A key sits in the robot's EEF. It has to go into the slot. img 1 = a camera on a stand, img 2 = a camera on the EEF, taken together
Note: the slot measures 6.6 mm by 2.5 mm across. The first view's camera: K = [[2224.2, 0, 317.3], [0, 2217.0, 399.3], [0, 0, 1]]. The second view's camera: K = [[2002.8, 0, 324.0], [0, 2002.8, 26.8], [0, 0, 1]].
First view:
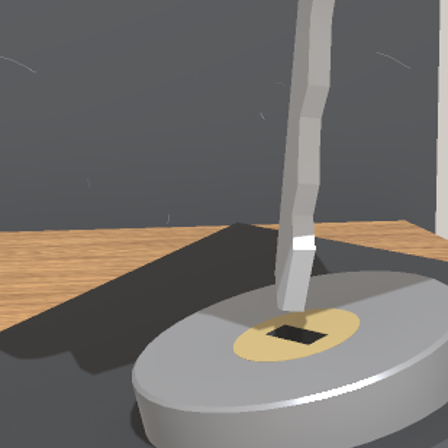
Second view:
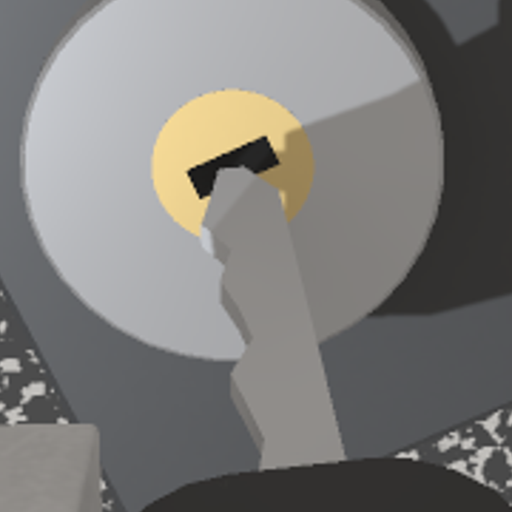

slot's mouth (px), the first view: (296, 334)
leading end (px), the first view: (290, 309)
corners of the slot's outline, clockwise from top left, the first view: (264, 334), (284, 324), (329, 335), (308, 345)
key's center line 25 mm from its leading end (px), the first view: (314, 38)
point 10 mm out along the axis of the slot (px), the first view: (273, 235)
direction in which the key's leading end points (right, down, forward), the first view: [-0.09, 0.98, 0.16]
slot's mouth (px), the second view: (232, 167)
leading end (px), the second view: (231, 178)
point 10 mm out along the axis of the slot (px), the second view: (230, 213)
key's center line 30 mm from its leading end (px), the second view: (298, 485)
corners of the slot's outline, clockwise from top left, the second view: (185, 170), (265, 134), (280, 164), (200, 199)
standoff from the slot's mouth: 2.6 mm
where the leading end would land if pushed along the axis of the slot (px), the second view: (231, 167)
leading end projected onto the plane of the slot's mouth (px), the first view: (296, 335)

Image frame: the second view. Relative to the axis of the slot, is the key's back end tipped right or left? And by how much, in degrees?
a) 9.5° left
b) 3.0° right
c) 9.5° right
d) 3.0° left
c

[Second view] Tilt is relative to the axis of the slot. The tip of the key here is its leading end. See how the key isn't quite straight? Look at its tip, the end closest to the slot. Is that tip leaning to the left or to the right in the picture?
Left

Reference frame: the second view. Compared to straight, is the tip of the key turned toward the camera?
Yes

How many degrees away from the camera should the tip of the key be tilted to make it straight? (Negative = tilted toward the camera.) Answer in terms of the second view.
19.6°

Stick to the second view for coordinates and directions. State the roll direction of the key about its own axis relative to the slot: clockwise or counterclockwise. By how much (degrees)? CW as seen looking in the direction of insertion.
clockwise, 24.1°

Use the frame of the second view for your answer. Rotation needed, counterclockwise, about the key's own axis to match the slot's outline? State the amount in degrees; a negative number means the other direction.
24.1
